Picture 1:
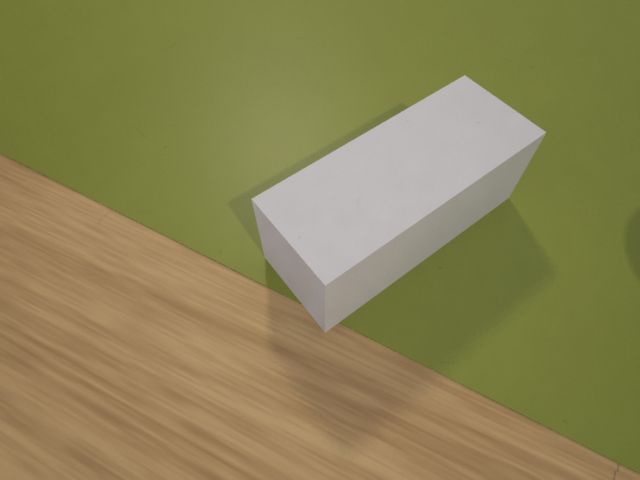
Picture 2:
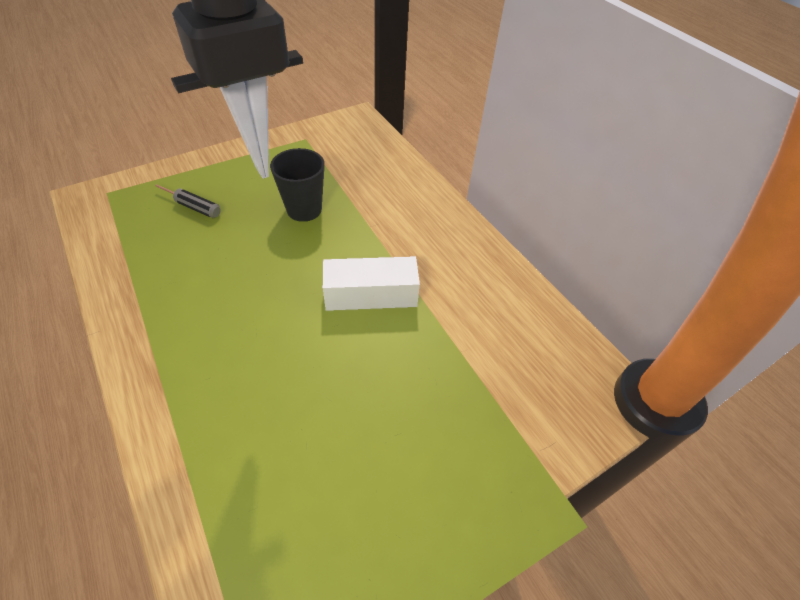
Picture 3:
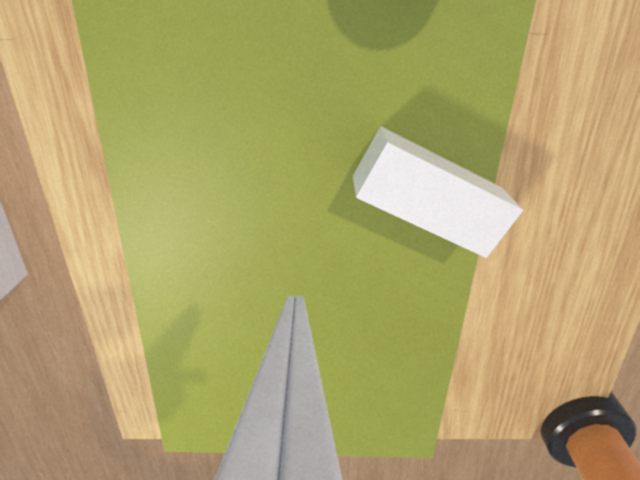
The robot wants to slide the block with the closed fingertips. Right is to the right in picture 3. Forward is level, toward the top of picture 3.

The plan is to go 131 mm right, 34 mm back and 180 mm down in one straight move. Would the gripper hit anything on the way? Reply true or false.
true
